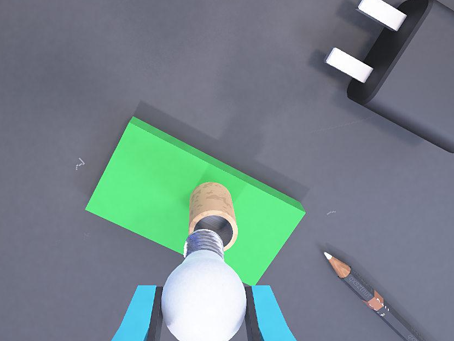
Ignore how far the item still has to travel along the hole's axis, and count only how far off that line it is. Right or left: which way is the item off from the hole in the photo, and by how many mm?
Left, 4 mm
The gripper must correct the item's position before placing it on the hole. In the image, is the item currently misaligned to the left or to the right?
To the left
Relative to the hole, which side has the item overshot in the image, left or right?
Left
